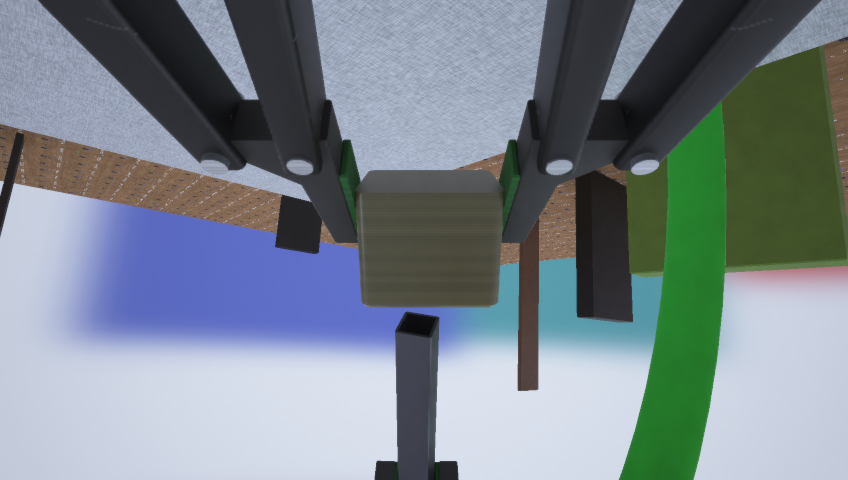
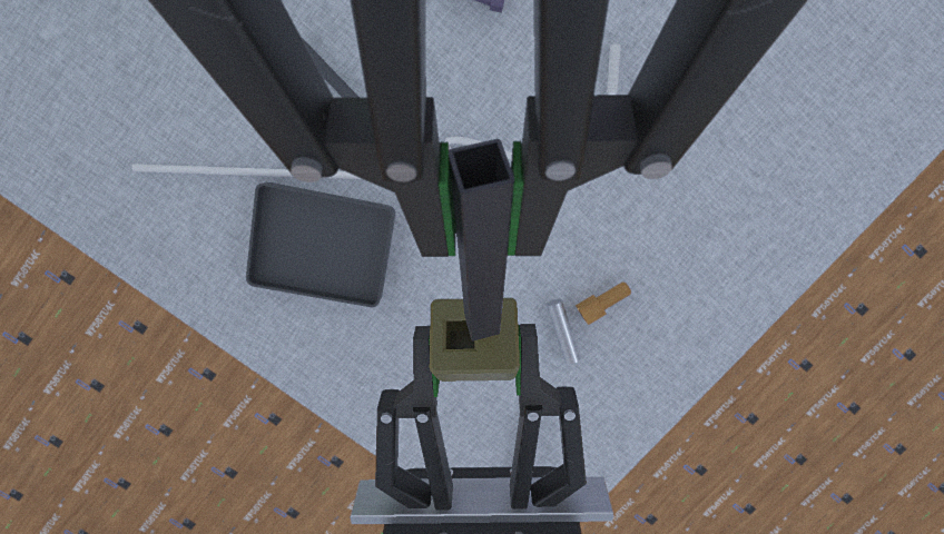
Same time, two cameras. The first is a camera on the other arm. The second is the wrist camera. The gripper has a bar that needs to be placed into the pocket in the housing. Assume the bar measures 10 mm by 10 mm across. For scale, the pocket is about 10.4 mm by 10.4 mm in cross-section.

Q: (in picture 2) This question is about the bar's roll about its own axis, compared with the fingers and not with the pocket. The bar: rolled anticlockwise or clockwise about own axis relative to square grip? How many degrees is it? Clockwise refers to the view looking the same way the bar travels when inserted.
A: anticlockwise, 15 deg

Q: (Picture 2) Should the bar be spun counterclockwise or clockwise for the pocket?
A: Clockwise

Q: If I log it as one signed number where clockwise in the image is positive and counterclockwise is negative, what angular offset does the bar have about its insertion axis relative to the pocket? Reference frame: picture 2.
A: -14°

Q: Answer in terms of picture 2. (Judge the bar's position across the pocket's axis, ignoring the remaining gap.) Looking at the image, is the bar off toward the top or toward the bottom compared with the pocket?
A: It's off toward the top of the image.

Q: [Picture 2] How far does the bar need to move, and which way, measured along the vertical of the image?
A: 1.2 mm toward the bottom

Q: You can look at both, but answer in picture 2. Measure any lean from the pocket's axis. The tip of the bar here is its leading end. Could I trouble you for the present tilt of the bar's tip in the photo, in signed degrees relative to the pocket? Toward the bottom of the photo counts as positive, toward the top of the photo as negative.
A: +7°

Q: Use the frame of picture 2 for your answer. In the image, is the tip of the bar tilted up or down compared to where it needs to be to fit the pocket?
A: down

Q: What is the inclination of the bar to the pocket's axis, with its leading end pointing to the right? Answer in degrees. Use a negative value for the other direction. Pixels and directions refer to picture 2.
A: -1

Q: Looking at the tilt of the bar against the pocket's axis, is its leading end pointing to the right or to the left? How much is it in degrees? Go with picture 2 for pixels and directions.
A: left, 1 deg

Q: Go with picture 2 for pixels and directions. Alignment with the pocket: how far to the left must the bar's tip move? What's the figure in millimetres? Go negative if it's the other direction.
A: 8.2

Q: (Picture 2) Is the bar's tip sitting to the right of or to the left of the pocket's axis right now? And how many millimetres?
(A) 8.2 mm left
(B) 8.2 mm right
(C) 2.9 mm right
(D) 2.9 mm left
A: B

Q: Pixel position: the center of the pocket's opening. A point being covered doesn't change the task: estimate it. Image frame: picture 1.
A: [449, 284]

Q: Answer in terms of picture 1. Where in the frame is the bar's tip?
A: [417, 324]

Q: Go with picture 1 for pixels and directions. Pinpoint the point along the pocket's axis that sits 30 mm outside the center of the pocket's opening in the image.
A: [447, 382]

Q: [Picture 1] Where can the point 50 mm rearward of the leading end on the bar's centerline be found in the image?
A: [416, 453]

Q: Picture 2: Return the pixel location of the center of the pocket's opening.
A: [460, 334]

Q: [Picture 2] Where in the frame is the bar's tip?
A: [482, 323]

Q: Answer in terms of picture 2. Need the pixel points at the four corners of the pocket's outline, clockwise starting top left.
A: [445, 320], [474, 319], [474, 348], [445, 348]

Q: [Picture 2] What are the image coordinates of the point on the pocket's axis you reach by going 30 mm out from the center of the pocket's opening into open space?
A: [454, 315]

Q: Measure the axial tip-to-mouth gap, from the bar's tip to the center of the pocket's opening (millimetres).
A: 12.1 mm

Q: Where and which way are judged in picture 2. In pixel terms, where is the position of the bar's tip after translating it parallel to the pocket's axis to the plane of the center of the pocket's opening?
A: [482, 330]

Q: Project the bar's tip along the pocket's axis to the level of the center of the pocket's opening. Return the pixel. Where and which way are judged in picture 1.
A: [417, 283]

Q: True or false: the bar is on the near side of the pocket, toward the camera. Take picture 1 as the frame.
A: False

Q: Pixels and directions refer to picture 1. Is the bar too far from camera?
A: Yes

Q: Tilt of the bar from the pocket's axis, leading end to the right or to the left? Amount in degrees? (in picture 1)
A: right, 1 deg
